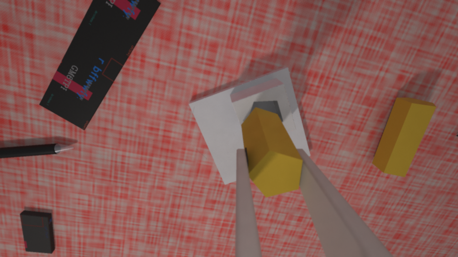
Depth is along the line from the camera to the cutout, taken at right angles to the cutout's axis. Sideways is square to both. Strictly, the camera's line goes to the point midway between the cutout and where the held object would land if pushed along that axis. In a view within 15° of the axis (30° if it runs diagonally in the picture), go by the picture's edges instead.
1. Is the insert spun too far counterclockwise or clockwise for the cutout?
Clockwise
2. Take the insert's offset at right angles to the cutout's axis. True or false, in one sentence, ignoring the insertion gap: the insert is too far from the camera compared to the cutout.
True, it is too far from the camera.
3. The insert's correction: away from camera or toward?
Toward the camera.
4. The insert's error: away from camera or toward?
Away from the camera.
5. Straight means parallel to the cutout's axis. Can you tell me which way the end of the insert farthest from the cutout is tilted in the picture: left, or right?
Left
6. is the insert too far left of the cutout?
yes
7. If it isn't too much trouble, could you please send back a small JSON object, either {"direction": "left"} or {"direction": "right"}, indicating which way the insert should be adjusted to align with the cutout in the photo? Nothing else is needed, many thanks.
{"direction": "right"}
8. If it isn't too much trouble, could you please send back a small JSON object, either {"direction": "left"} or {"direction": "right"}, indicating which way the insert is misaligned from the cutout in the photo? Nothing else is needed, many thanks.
{"direction": "left"}
